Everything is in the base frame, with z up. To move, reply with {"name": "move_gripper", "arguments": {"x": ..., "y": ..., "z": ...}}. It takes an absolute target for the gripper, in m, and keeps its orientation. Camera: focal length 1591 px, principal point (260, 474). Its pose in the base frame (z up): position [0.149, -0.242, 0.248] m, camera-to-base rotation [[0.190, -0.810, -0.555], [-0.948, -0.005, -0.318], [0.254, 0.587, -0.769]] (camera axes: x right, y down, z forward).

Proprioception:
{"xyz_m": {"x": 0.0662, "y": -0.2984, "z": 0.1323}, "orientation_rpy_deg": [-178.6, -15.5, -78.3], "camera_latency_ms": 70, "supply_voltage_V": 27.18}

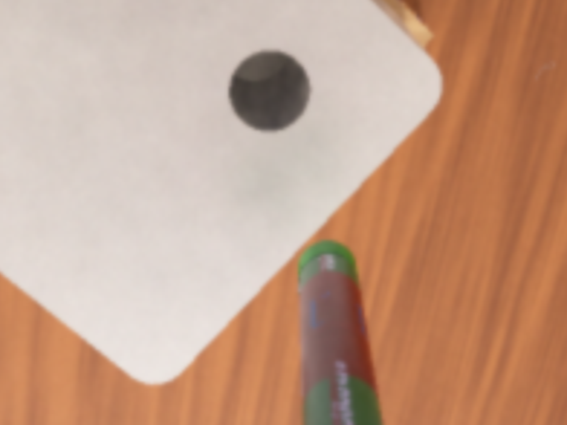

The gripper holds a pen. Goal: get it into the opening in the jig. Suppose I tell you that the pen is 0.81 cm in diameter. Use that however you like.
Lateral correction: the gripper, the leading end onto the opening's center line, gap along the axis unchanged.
{"name": "move_gripper", "arguments": {"x": 0.0845, "y": -0.2891, "z": 0.1277}}
